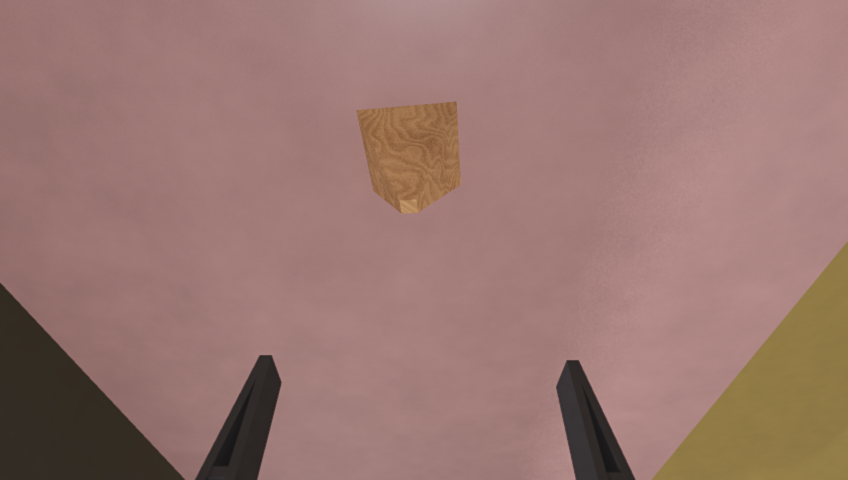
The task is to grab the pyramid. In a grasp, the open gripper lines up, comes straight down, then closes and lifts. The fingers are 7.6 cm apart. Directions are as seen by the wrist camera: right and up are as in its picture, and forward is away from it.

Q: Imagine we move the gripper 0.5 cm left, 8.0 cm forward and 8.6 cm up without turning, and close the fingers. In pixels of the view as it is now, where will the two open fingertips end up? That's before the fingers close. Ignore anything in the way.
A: [323, 124] and [495, 127]

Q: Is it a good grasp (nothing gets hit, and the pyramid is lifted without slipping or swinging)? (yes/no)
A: no
